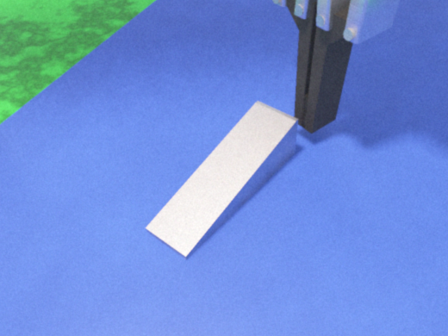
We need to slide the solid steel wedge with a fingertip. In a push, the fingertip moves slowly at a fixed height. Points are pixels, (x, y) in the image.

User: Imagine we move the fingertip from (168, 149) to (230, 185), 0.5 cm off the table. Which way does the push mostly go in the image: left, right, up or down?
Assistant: right

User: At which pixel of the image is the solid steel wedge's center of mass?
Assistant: (239, 165)

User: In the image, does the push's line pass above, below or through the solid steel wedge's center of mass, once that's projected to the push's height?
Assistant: Below it

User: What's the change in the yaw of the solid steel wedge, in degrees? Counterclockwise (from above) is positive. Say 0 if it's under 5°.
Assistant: 31
